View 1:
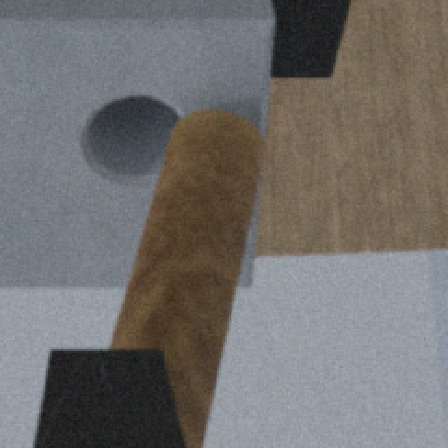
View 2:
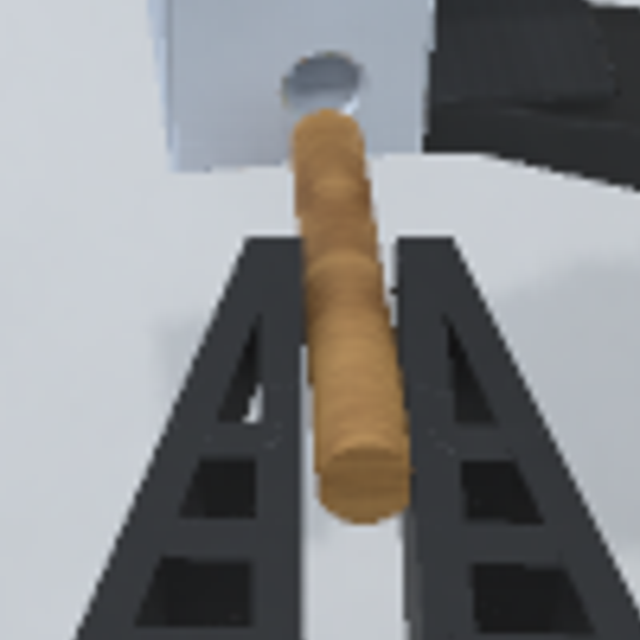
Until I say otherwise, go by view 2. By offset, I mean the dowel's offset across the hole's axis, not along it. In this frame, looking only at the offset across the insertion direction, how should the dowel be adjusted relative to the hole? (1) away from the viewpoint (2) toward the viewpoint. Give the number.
2

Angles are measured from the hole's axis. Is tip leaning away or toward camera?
away

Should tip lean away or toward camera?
toward

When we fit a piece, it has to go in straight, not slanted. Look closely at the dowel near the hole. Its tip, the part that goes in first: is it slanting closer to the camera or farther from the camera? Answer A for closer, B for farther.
B

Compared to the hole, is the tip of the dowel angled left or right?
Right.

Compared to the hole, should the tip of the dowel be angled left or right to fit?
Left.

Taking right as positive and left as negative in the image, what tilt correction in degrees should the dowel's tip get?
-3.1°
